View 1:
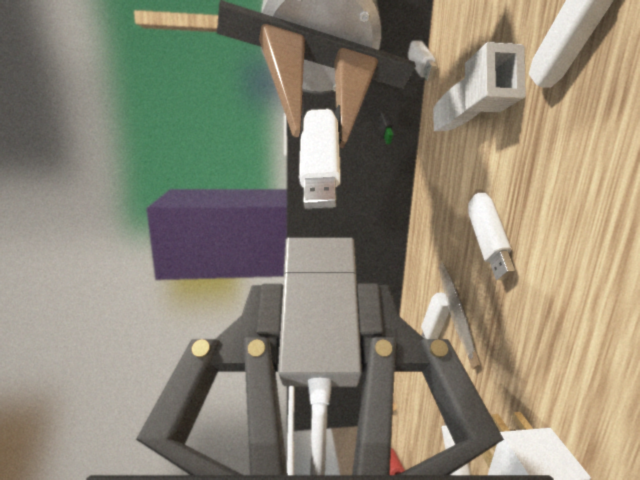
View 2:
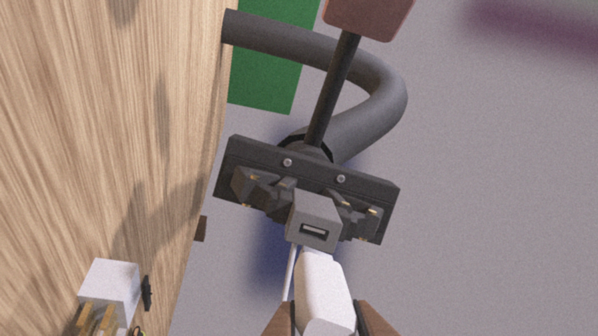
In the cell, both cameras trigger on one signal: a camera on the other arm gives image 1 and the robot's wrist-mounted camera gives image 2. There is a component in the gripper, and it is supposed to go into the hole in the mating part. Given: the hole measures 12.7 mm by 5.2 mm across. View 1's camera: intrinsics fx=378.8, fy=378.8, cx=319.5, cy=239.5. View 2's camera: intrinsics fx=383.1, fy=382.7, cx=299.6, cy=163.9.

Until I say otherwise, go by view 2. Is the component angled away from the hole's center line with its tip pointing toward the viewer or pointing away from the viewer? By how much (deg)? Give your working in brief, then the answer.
If it were straight, the component would be seen about 23° from end-on
It's seen about 23° from end-on
Its rear end leans 23 - 23 = 0°
Answer: 0°

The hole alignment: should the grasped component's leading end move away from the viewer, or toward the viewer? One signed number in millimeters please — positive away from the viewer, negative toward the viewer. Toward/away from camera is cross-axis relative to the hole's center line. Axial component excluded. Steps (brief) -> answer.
View 2: tip at (315, 255), hole at (313, 232)
View 1: tip at (320, 204), hole at (319, 249)
Let g be the gap along the axis, d the offset away from view 2's camera, and s the offset to the right in view 2
s ≈ -0.9 mm
In view 2 it looks 8.6 mm out along the axis: 0.33 g + 0.94 d + 0.01 s = 8.6
In view 1 it looks 16.9 mm out along the axis: 0.84 g - 0.48 d + 0.24 s = 16.9
Solving: g = 21.3 mm, d = 1.7 mm
Answer: -1.7

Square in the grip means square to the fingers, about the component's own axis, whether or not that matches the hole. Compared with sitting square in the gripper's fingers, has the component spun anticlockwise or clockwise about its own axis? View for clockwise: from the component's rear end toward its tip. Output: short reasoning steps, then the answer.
Across its tip, its midline runs from (300, 250) to (330, 261)
Square in the fingers, that would run from (299, 255) to (331, 255)
So it's rolled about 22° clockwise
Answer: clockwise
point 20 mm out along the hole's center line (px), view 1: (319, 203)
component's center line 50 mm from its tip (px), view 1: (320, 118)
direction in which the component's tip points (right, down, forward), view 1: [0.00, 0.83, -0.56]
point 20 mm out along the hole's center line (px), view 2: (316, 249)
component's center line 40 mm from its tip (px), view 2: (325, 313)
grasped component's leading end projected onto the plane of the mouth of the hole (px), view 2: (312, 236)
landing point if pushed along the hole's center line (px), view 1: (320, 252)
